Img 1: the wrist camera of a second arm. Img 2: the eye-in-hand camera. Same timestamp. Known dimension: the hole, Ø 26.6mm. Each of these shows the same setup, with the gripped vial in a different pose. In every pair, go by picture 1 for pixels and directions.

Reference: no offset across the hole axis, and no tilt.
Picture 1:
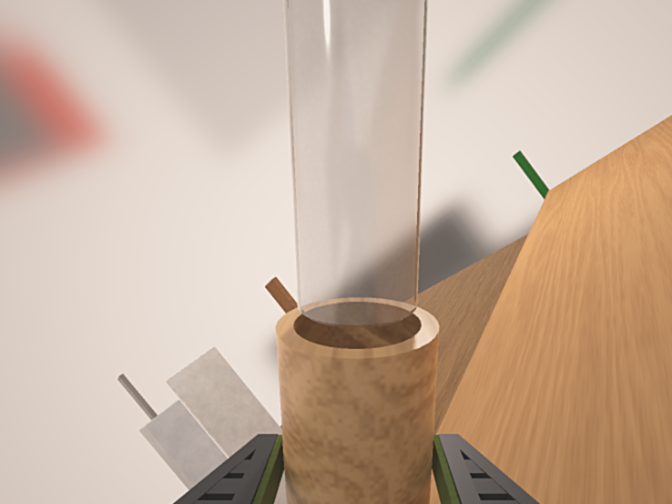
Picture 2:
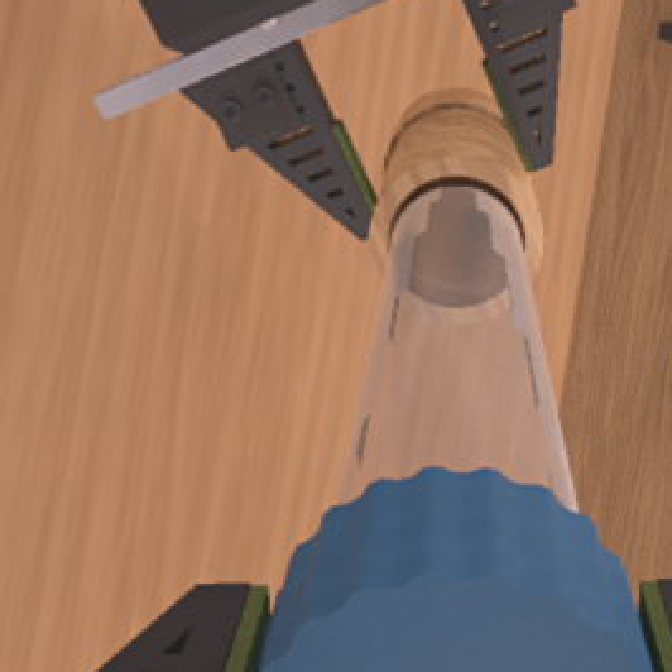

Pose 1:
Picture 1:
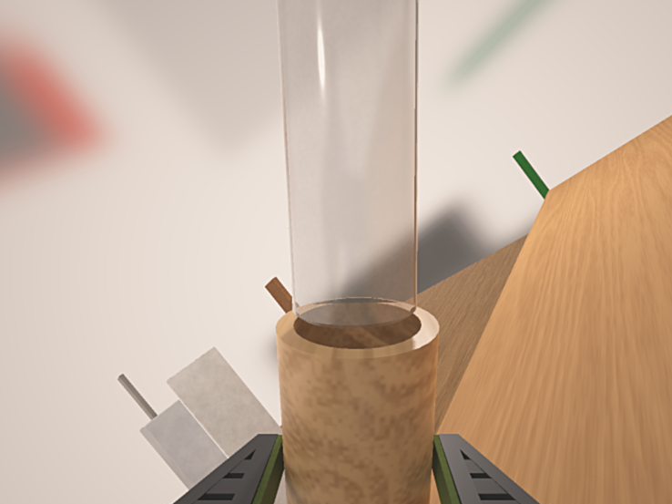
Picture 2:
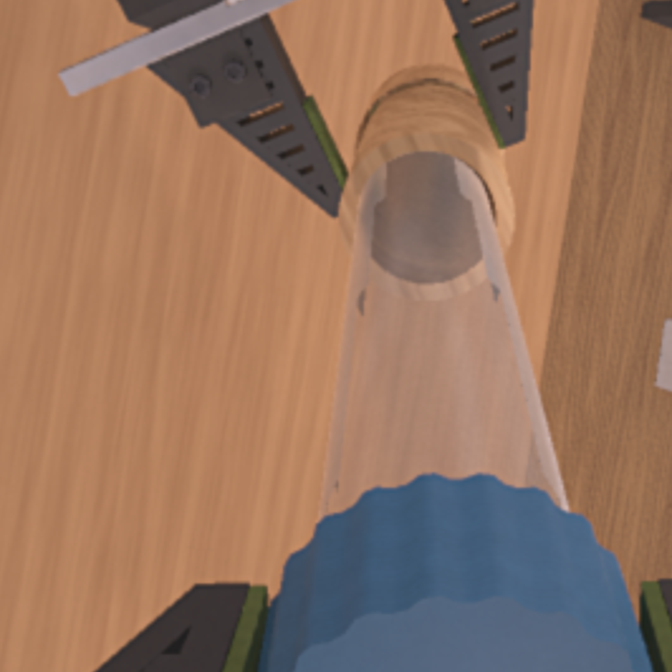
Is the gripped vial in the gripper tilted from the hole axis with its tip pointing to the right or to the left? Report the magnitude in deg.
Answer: right, 1°
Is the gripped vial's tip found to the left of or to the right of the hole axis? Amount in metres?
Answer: left, 0.001 m

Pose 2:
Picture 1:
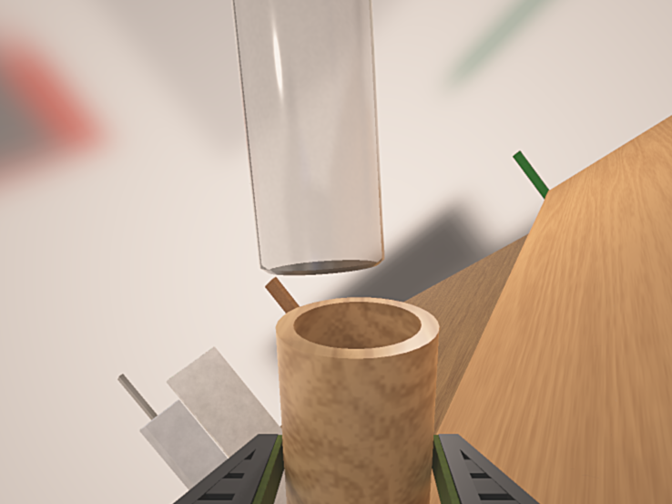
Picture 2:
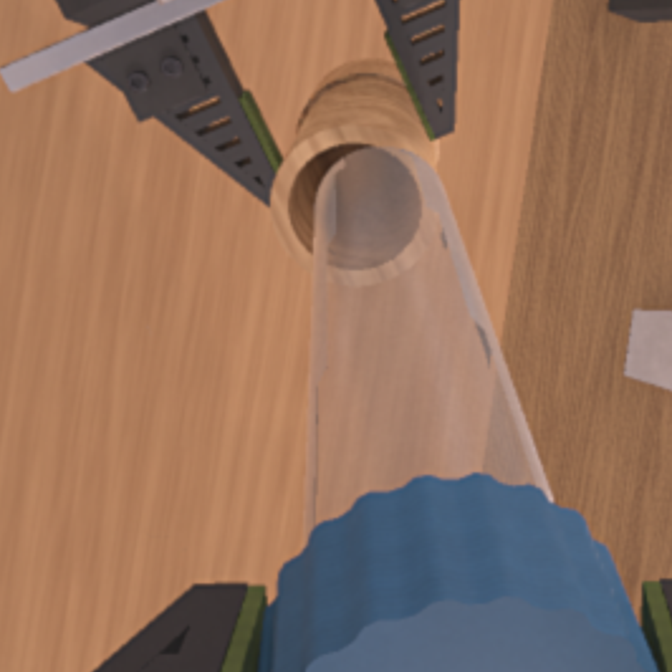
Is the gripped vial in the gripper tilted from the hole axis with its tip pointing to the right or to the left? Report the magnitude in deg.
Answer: right, 3°
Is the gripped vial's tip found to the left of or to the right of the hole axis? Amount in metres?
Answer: left, 0.007 m

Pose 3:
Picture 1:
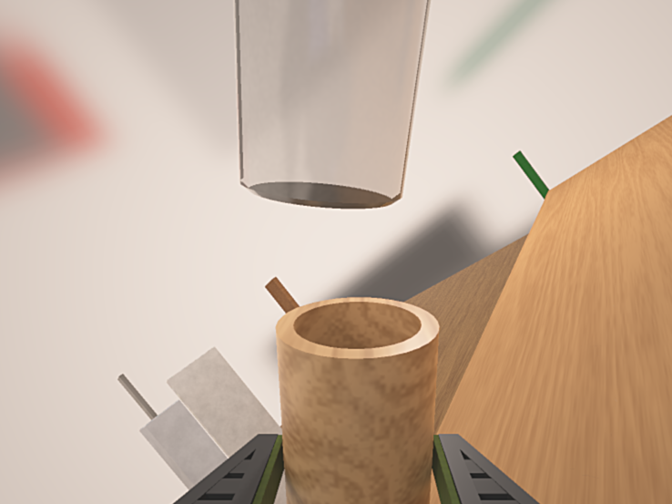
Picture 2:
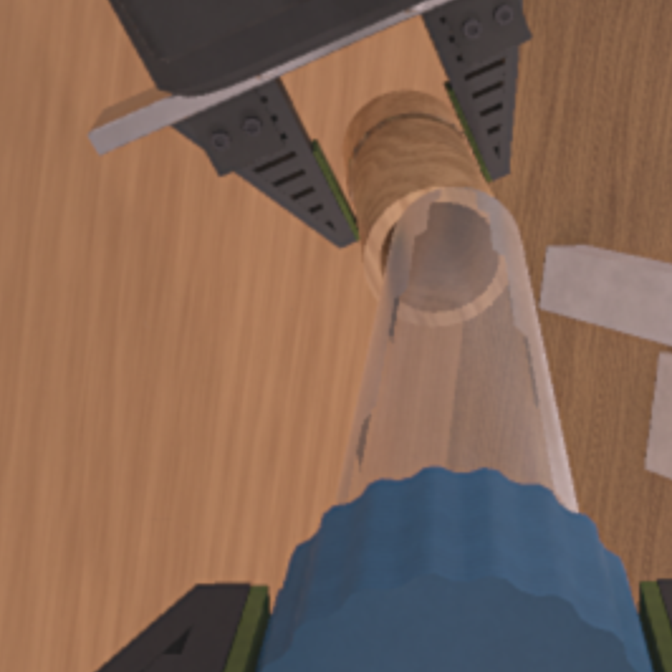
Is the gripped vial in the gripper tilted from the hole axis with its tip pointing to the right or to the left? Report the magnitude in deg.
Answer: left, 5°
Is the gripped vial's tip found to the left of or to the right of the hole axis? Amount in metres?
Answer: left, 0.006 m

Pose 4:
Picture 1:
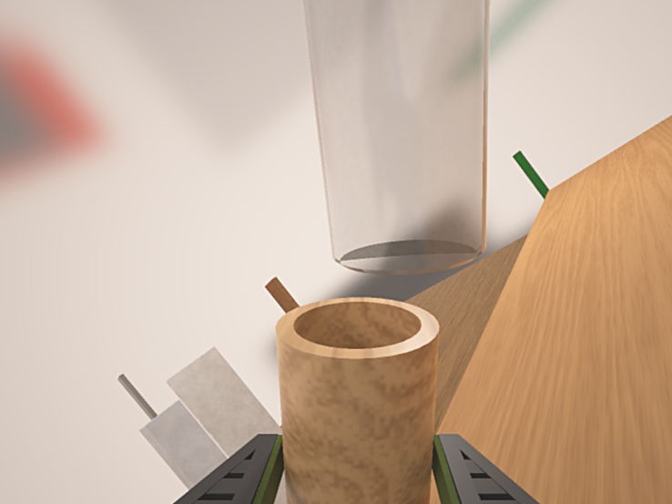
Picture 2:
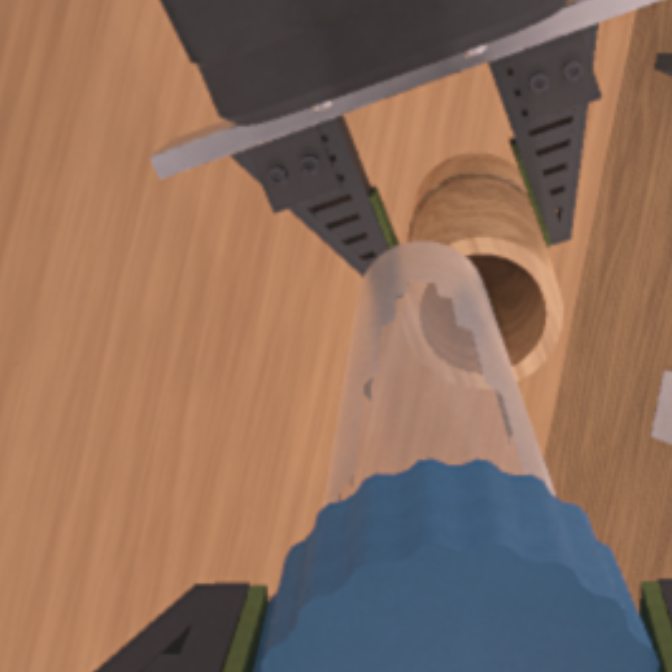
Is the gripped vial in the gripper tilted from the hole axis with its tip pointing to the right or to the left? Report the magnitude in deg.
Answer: right, 5°
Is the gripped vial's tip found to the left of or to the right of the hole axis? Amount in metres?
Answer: right, 0.009 m

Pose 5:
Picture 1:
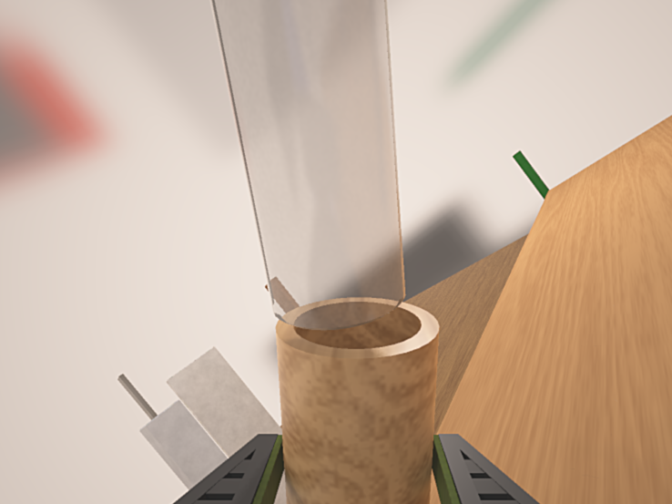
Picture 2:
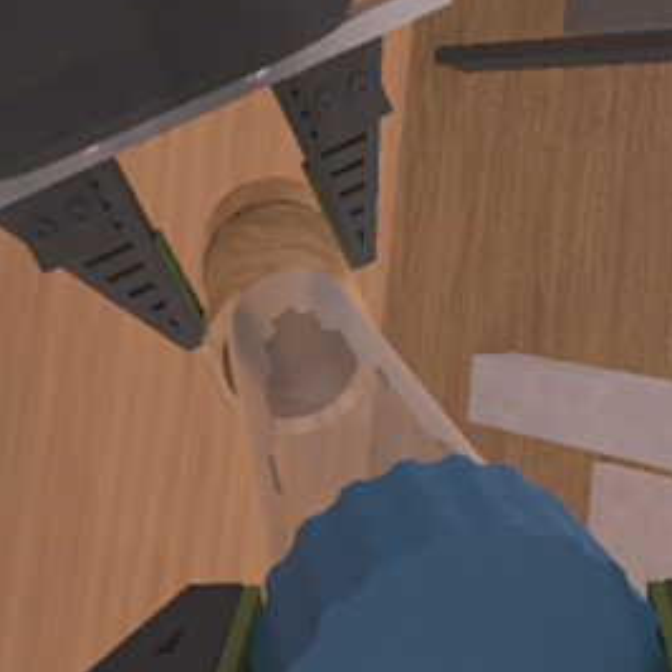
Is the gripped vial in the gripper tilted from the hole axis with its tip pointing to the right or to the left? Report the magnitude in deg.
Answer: right, 6°
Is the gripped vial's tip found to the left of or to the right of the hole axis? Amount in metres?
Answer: left, 0.003 m
